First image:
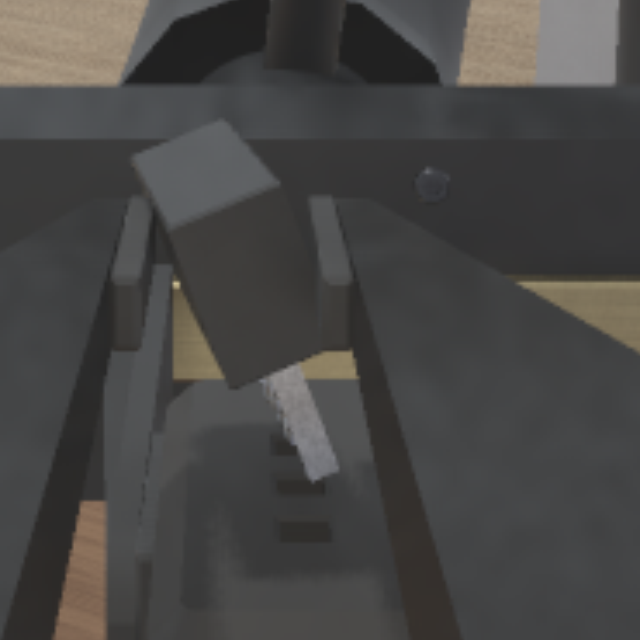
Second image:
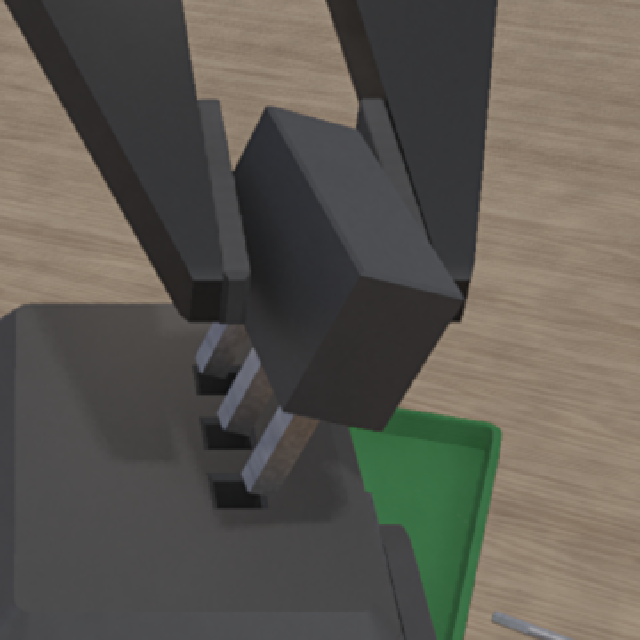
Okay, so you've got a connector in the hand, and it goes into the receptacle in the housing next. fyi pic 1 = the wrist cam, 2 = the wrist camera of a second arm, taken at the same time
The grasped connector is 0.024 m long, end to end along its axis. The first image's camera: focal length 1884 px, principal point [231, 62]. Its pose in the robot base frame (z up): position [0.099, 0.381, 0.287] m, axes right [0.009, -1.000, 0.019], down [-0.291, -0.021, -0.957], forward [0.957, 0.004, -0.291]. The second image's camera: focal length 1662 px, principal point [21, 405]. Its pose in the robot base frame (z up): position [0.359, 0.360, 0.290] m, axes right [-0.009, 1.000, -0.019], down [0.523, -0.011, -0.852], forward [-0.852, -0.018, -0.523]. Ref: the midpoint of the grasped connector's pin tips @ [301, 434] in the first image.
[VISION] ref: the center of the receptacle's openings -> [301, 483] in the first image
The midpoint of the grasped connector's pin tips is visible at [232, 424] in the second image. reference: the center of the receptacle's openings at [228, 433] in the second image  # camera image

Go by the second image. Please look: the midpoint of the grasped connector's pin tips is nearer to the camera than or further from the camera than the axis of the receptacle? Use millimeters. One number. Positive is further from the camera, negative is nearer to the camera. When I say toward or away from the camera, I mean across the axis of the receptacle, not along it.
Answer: -2.7

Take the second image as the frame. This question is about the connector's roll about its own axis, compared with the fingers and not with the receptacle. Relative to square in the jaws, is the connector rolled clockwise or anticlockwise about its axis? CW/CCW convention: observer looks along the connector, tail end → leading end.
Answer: Anticlockwise

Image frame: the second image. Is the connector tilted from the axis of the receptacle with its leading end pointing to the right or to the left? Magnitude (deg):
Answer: 20° left

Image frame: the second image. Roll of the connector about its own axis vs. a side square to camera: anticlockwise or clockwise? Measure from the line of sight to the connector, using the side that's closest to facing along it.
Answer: Anticlockwise

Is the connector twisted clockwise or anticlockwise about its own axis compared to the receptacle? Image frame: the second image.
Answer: Anticlockwise

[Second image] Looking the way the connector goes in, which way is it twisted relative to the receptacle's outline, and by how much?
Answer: Counterclockwise, 10°

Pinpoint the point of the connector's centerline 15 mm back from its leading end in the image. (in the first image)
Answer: [238, 269]

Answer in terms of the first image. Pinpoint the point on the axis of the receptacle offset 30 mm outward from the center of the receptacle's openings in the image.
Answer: [304, 119]

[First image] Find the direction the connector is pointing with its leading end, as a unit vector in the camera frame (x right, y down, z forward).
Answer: [0.35, 0.91, 0.21]

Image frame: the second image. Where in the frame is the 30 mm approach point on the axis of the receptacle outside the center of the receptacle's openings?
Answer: [257, 128]

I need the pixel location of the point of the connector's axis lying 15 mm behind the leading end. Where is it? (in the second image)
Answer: [309, 285]

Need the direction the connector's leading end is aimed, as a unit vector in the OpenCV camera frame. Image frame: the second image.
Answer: [-0.35, 0.76, 0.55]

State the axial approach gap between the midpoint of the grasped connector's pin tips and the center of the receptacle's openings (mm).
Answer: 3.1

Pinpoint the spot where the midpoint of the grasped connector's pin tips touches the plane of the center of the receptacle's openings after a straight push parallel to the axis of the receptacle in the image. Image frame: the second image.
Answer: [230, 452]

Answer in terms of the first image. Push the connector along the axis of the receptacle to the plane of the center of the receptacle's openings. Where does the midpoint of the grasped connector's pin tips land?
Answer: [301, 469]

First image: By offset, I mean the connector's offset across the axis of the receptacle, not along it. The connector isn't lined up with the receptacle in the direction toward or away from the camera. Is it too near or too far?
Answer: Too far

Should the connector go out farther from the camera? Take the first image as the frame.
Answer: No
